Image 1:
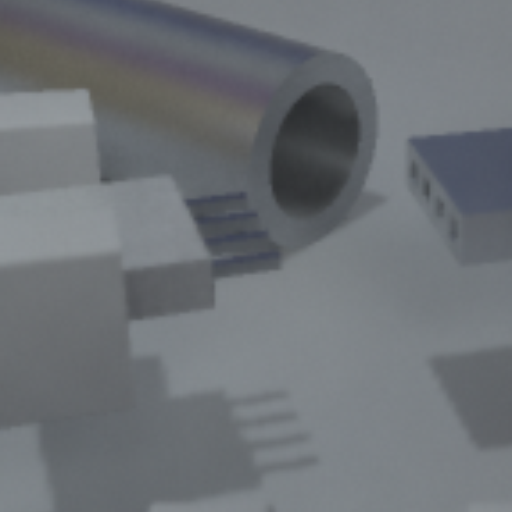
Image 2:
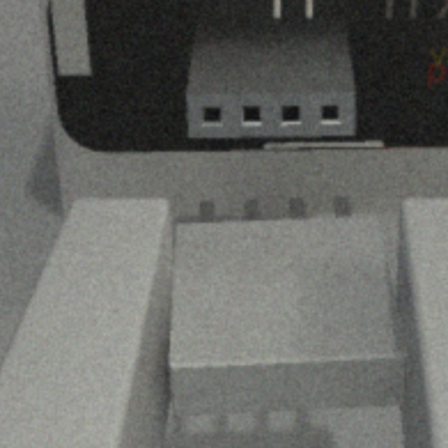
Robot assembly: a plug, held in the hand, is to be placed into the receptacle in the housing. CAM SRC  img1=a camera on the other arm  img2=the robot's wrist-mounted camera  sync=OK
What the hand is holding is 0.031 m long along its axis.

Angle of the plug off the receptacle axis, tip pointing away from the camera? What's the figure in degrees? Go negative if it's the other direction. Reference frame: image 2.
0

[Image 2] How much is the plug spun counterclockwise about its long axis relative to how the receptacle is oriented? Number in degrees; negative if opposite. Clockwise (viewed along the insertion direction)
0

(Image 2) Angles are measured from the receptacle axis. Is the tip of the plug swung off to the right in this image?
No.

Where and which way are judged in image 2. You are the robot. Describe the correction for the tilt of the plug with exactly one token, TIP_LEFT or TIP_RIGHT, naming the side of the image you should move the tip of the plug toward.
TIP_RIGHT

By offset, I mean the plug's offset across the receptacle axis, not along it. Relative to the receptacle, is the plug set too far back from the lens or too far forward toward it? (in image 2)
Too far back from the lens, 1.2 mm.

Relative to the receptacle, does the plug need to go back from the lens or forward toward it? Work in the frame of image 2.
Forward toward the lens, 1.2 mm.
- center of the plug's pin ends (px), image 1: [262, 229]
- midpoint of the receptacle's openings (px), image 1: [432, 199]
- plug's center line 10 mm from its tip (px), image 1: [174, 241]
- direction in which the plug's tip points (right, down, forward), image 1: [0.95, -0.17, 0.27]
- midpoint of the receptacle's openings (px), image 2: [271, 115]
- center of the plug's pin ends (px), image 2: [274, 204]
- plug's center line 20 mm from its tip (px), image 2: [283, 310]
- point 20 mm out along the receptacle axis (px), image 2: [271, 195]
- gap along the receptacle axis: 20.0 mm
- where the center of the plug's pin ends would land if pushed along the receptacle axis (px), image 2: [273, 123]
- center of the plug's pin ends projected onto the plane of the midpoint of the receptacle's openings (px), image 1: [433, 210]

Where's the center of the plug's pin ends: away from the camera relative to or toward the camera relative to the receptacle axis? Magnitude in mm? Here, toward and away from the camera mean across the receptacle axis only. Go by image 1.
away, 0.3 mm

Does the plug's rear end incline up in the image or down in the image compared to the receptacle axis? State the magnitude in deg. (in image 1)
down, 1 degree
